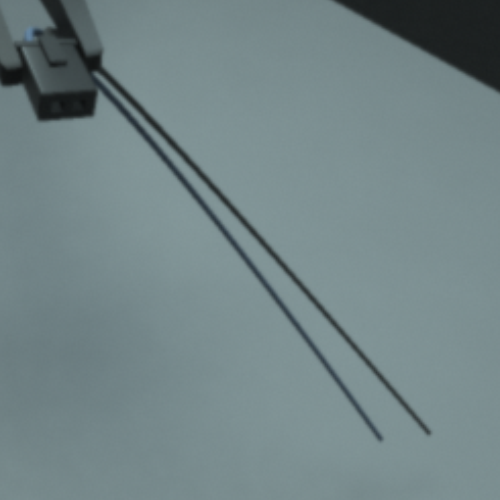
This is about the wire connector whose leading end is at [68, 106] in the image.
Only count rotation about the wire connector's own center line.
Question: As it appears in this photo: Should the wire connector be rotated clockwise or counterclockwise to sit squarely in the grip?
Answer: Counterclockwise
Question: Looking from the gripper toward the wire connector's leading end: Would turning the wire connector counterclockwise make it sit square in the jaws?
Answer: No
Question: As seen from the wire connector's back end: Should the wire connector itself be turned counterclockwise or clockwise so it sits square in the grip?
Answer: Clockwise
